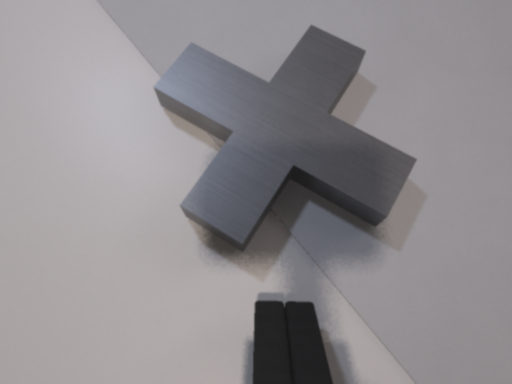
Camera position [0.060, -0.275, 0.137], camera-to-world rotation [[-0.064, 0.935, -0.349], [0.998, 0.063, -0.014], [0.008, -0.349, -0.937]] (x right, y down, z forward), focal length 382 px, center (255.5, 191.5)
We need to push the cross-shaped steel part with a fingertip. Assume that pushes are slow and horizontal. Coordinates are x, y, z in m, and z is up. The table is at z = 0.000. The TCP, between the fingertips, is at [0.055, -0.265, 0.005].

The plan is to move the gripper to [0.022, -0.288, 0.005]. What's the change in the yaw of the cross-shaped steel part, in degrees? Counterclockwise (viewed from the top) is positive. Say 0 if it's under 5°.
-15
